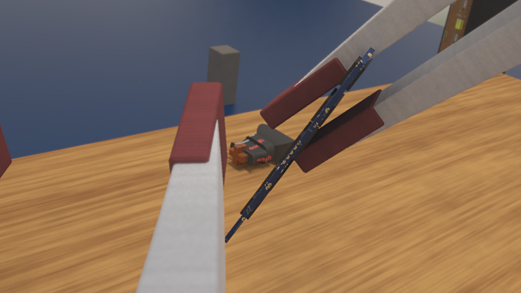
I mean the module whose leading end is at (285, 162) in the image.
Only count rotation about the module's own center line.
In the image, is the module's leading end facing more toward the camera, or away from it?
toward
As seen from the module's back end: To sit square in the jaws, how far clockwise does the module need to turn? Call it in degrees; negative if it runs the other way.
-17
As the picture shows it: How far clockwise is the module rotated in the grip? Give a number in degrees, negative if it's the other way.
-17
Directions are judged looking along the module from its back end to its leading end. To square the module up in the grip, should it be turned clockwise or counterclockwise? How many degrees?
counterclockwise, 17 deg
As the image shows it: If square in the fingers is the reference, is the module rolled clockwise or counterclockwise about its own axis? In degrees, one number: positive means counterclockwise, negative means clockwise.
17
